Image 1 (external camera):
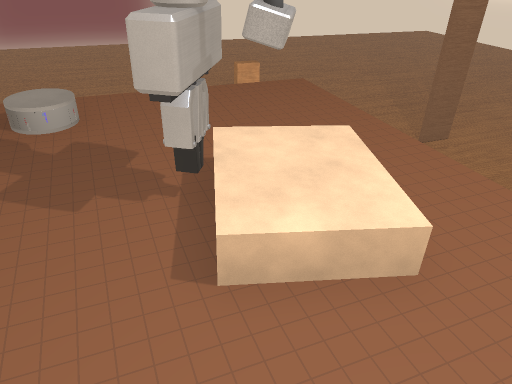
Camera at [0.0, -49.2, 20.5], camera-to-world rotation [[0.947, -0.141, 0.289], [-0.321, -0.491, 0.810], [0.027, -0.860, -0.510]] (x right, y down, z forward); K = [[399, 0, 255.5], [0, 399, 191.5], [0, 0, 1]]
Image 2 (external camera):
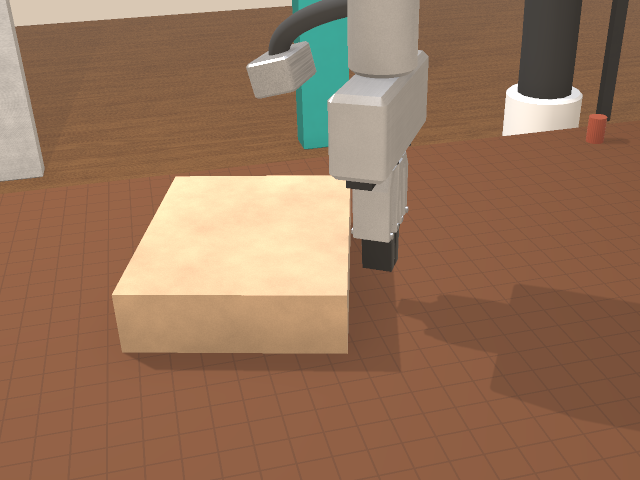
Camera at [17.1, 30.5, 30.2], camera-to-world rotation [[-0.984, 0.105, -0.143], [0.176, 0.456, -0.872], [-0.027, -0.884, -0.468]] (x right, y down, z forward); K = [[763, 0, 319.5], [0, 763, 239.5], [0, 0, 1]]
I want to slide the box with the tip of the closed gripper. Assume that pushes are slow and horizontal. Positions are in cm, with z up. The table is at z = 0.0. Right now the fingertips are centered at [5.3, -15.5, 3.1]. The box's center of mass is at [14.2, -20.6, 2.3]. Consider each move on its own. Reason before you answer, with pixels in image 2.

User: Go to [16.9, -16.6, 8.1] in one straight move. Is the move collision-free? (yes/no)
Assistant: Path of the gripper's tip: [380, 263] to [208, 210]
Height above the table: 3.1 cm to 8.1 cm
After 1.0 cm, a finger hits the box at [348, 250].
Answer: no

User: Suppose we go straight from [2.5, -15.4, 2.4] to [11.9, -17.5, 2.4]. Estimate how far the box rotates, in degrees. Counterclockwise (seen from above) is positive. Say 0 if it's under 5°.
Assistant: Center of mass: [250, 253]
Path: [417, 268] to [285, 268]
Looking along the push, its line passes 2.6 cm left of the center of mass.
Pushing on the left turns it clockwise.
Answer: -17

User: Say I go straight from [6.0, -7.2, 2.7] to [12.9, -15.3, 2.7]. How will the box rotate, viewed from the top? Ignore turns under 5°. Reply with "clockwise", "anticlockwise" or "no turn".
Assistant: Center of mass: [250, 253]
Path: [401, 334] to [275, 281]
Looking along the push, its line passes 2.5 cm left of the center of mass.
Pushing on the left turns it clockwise.
Answer: clockwise
